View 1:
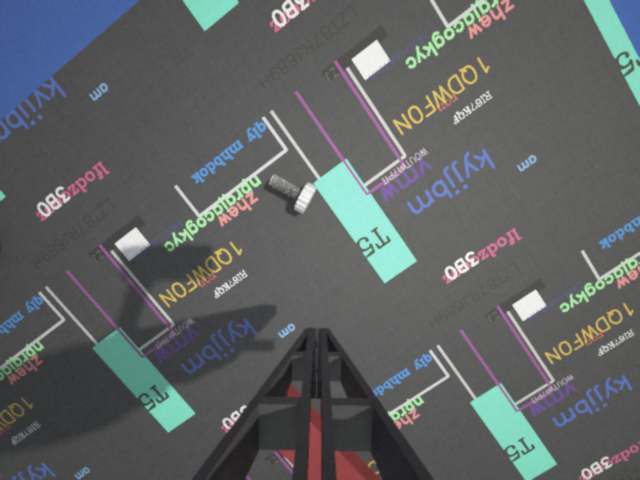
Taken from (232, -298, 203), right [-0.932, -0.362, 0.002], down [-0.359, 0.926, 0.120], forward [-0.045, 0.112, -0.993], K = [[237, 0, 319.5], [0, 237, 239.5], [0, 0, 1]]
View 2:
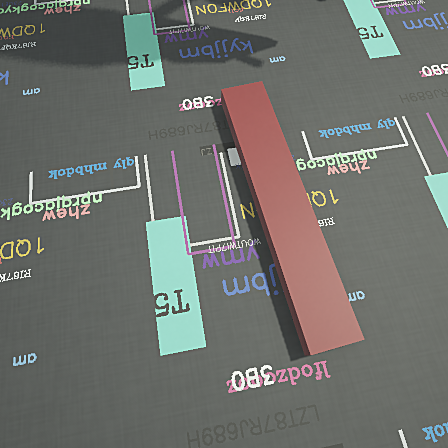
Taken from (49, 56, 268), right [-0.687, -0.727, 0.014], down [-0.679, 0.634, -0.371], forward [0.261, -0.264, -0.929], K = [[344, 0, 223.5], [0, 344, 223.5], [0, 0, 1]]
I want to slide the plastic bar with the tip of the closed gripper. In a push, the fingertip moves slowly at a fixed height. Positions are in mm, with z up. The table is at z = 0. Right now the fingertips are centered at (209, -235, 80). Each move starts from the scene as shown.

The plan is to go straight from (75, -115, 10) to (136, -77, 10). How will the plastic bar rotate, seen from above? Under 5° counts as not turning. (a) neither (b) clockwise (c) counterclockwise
c

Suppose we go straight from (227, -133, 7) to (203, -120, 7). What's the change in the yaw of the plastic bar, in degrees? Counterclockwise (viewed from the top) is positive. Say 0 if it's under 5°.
0

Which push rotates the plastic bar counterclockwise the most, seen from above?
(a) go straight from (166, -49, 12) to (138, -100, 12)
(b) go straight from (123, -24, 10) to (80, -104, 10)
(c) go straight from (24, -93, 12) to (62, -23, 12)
(b)
